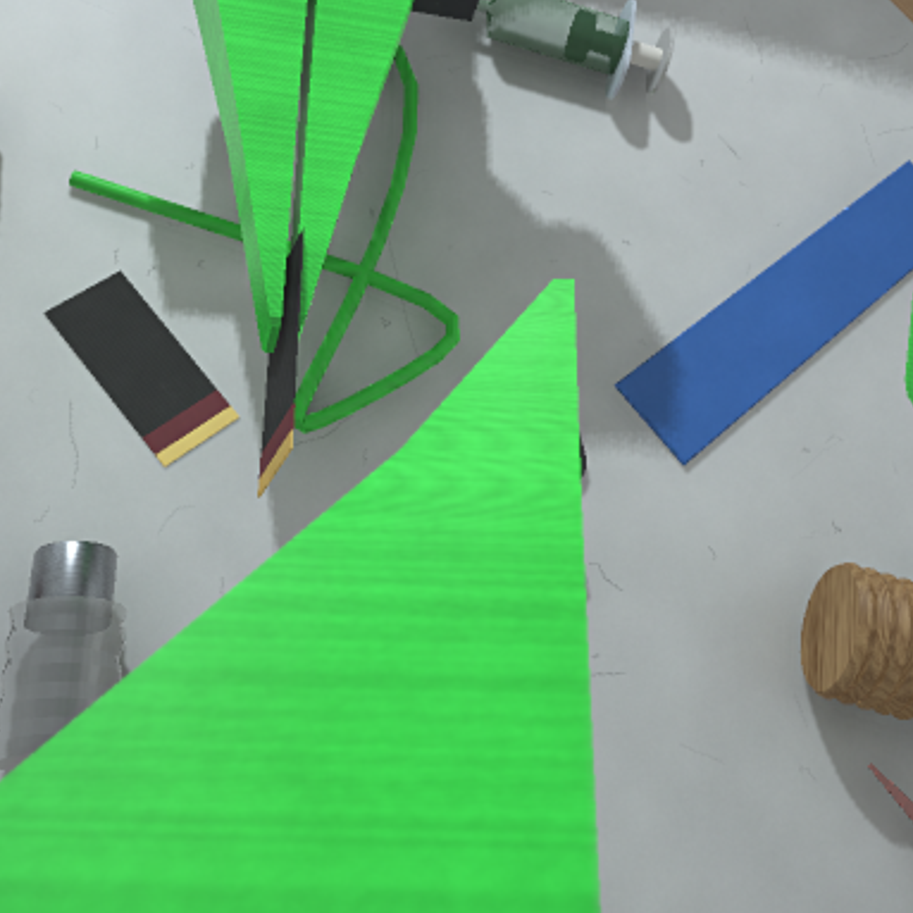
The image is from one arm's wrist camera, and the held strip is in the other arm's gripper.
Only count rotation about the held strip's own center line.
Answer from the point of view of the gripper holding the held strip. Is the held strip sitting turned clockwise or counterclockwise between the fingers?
counterclockwise
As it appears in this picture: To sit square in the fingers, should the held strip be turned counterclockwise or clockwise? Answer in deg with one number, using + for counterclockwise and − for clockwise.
+8.7
